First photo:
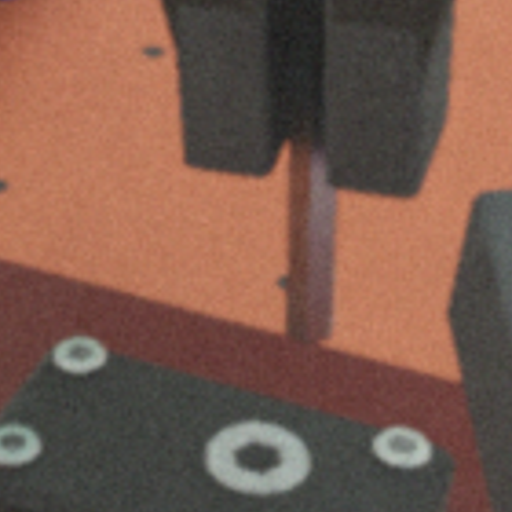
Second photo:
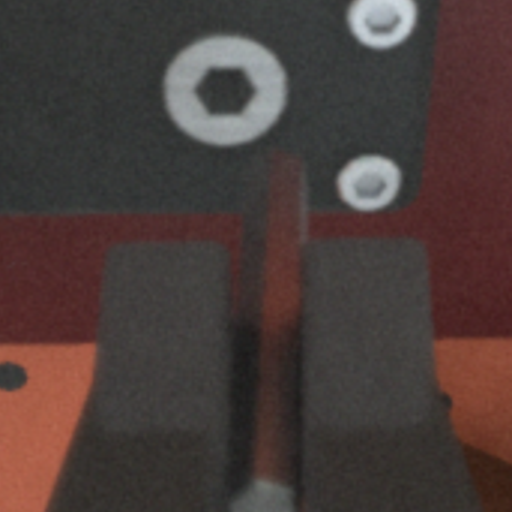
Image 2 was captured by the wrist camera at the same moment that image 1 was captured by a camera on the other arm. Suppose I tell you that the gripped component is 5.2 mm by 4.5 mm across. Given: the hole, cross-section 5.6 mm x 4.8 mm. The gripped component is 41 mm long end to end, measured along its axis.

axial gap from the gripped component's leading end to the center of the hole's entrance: 16 mm
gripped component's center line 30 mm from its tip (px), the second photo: (267, 403)
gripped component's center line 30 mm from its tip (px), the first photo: (316, 53)
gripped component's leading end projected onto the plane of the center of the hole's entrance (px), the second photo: (266, 72)
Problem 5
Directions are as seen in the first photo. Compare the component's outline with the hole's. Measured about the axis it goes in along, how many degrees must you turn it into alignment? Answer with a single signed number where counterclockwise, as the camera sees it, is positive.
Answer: +18 degrees
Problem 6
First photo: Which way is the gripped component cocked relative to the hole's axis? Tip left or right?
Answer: right
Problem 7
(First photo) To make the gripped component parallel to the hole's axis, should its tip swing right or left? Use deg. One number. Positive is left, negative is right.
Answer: 4
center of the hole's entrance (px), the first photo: (257, 454)
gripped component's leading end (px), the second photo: (277, 173)
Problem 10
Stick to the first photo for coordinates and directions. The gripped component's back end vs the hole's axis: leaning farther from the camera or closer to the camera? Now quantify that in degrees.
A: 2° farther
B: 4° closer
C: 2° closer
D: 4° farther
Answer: D
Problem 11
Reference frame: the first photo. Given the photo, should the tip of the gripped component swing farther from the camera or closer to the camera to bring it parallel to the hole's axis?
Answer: farther
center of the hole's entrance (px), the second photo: (225, 94)
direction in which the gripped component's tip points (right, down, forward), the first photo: [0.07, 0.82, 0.56]
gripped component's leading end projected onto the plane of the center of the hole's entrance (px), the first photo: (297, 451)
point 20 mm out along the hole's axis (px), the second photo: (234, 225)
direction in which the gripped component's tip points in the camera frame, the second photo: [0.02, -0.63, 0.78]
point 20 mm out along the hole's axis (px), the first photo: (270, 304)
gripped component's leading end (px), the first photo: (309, 332)
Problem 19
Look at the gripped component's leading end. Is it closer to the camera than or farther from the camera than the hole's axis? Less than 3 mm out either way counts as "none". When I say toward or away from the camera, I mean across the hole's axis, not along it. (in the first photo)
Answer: none
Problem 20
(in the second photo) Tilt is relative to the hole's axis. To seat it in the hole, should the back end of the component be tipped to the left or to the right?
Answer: right
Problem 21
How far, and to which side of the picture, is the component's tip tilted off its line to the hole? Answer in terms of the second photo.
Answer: 4° to the right
